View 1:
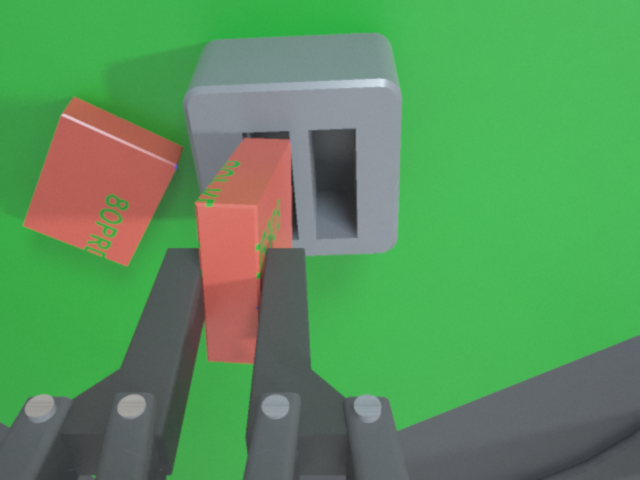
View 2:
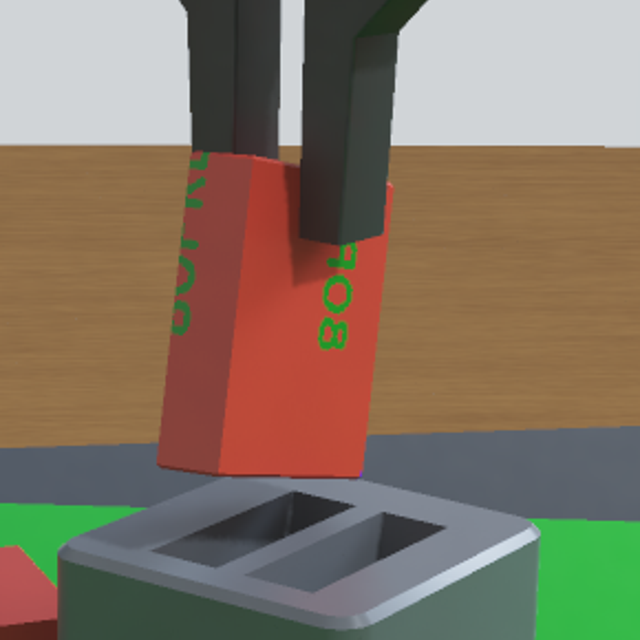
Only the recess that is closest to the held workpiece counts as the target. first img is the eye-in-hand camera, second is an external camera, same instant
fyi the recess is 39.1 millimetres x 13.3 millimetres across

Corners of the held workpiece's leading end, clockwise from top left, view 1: (247,139), (288,141), (290,263), (252,261)
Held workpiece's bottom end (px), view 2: (262,474)

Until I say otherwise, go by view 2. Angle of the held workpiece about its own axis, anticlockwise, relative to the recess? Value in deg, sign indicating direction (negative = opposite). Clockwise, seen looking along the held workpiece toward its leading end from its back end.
-3

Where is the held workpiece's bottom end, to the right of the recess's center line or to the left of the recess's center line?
Right

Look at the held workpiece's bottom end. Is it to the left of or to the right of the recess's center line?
Right
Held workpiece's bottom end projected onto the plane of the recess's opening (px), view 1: (271,186)
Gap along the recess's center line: 0.0091 m

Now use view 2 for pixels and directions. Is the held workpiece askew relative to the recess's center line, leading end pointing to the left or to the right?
Left

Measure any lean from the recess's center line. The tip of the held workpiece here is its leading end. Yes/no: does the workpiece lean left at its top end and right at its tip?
no
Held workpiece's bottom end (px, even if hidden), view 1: (269,203)
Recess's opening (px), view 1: (272,189)

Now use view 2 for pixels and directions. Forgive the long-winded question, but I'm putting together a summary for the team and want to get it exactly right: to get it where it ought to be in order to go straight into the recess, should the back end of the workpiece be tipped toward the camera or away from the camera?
Toward

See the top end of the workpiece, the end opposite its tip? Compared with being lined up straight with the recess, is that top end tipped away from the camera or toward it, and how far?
Away from the camera, 14 degrees.
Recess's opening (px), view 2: (256,527)
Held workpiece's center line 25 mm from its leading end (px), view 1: (253,239)
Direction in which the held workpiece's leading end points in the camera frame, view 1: [0.08, -0.40, 0.91]
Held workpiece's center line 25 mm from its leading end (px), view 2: (278,324)
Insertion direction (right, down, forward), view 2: [-0.06, 0.96, 0.27]
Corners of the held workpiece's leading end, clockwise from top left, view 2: (160,468), (302,471), (356,479), (217,476)
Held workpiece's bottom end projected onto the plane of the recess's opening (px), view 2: (261,525)
